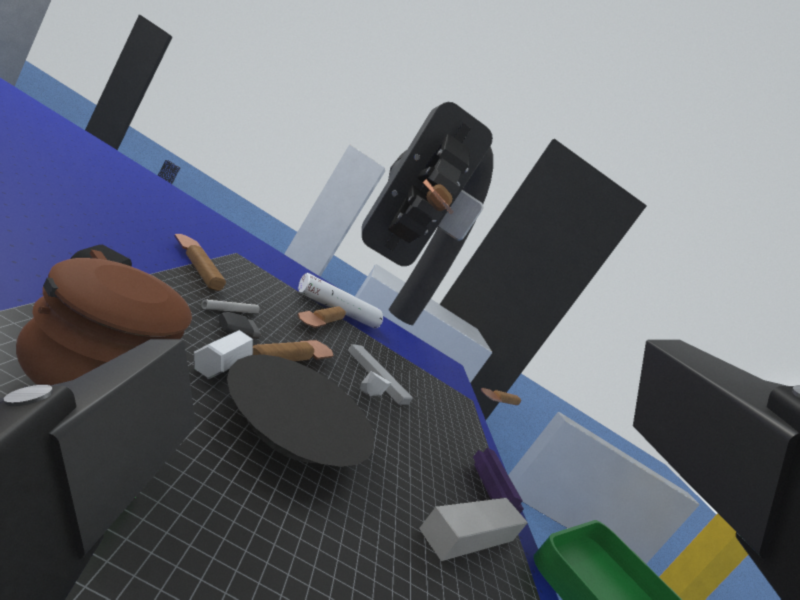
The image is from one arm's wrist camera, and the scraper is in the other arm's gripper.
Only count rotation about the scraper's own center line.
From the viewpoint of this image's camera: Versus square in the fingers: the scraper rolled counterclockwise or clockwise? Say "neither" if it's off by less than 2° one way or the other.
clockwise
